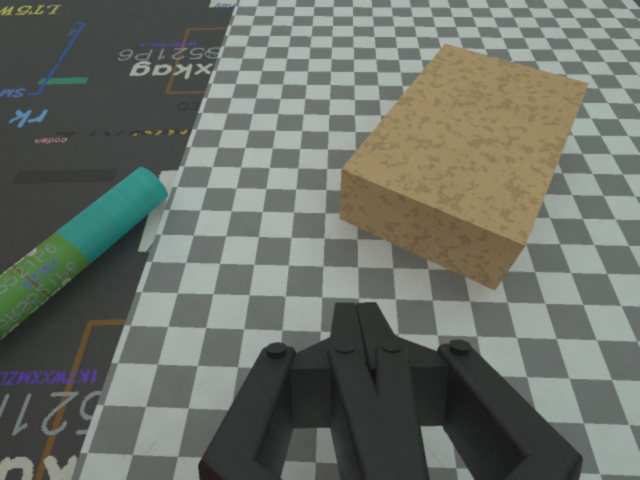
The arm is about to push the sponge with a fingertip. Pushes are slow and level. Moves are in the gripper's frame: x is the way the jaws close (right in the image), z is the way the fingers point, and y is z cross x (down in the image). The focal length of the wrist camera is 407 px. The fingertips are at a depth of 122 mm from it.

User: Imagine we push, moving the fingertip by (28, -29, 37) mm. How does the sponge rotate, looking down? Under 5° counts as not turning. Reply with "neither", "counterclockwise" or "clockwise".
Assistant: neither

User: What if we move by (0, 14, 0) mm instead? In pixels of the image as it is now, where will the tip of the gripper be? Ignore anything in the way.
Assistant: (355, 368)

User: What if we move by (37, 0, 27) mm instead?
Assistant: (451, 288)

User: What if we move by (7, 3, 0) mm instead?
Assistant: (378, 334)

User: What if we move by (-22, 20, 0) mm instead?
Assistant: (284, 385)

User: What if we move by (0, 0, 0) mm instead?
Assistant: (355, 326)
